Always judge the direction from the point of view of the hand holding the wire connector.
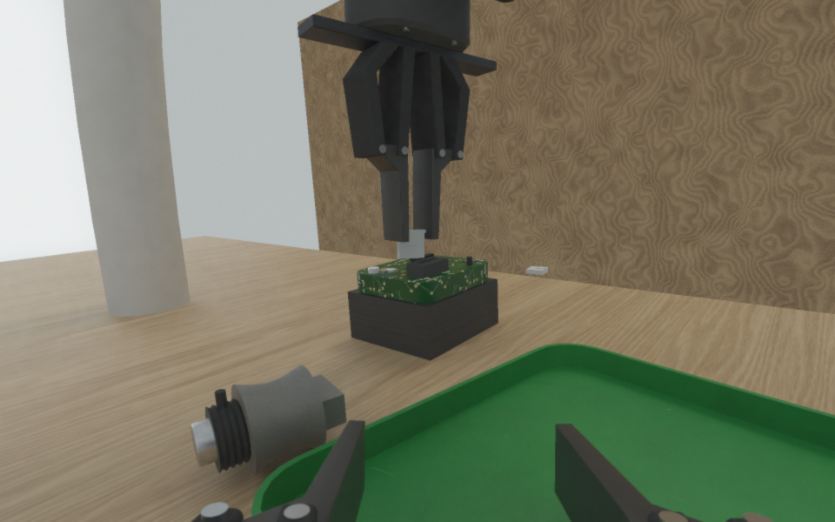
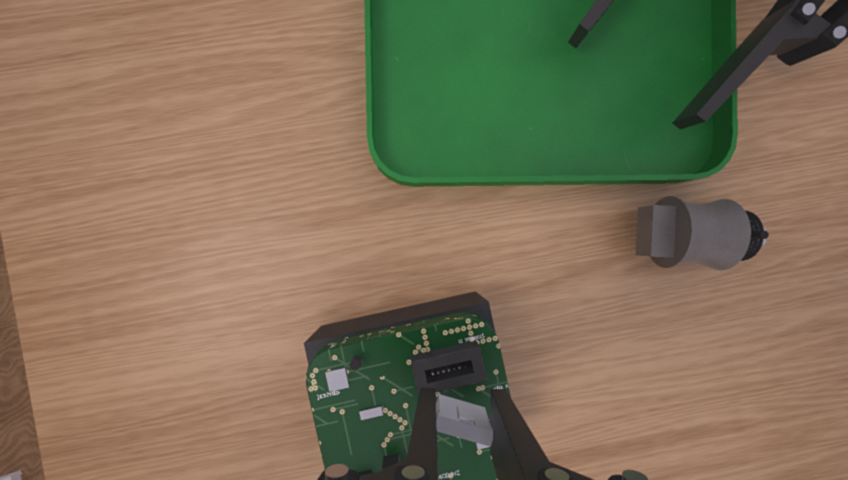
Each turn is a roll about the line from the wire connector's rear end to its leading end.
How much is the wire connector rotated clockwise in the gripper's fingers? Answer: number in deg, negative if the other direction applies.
15.2
